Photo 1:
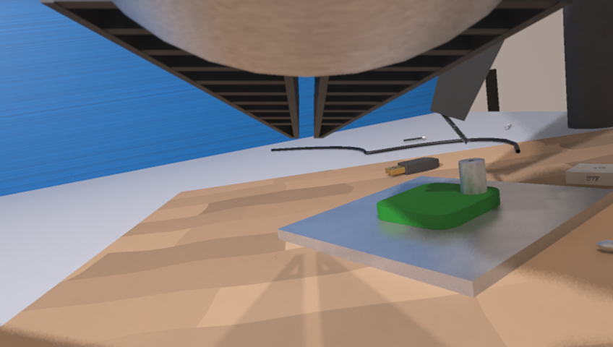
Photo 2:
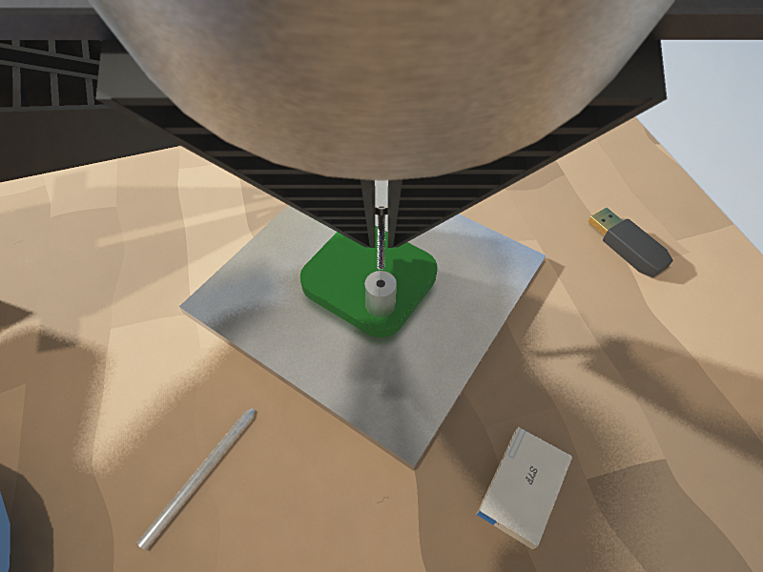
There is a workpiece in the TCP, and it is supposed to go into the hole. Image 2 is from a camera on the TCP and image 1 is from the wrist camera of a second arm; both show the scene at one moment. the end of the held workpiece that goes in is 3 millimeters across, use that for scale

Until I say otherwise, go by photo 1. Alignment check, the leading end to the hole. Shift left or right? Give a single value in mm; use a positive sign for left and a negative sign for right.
-0.8
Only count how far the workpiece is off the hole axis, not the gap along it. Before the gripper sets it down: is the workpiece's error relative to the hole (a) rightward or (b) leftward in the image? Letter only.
b
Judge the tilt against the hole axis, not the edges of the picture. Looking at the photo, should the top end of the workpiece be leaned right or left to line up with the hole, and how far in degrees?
Right, 33°
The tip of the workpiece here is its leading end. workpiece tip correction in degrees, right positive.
-33
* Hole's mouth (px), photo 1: [471, 160]
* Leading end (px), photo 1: [467, 142]
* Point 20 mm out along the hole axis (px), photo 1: [467, 122]
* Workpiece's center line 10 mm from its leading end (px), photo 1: [455, 127]
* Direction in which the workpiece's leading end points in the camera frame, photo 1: [0.64, 0.77, -0.04]
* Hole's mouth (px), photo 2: [380, 283]
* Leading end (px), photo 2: [380, 268]
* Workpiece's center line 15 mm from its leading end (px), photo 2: [381, 231]
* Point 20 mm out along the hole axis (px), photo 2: [380, 253]
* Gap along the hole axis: 9.4 mm
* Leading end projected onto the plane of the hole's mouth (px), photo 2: [380, 281]
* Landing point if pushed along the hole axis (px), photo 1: [469, 160]
